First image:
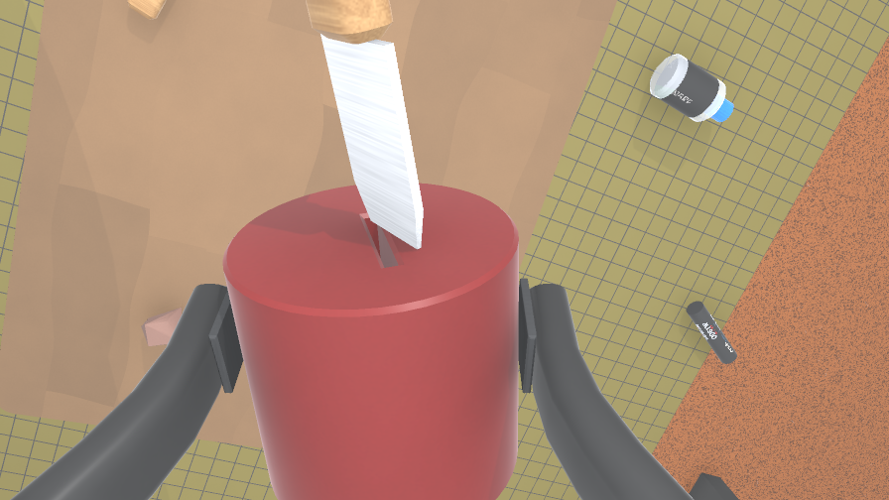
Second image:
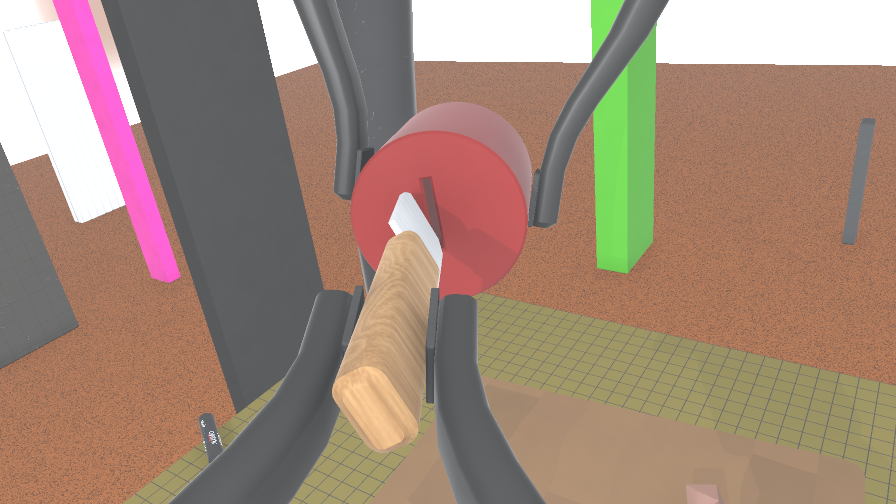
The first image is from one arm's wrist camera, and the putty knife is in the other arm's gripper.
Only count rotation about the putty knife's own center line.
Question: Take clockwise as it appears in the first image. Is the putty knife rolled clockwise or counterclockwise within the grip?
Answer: counterclockwise
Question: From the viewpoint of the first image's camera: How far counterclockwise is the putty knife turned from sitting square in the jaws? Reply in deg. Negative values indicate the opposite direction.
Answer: 31.3
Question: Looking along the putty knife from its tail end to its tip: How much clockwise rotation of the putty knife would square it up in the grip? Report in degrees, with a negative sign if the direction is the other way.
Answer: 31.3
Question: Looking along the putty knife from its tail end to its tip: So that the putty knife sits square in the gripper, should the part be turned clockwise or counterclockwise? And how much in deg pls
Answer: clockwise, 31.3°
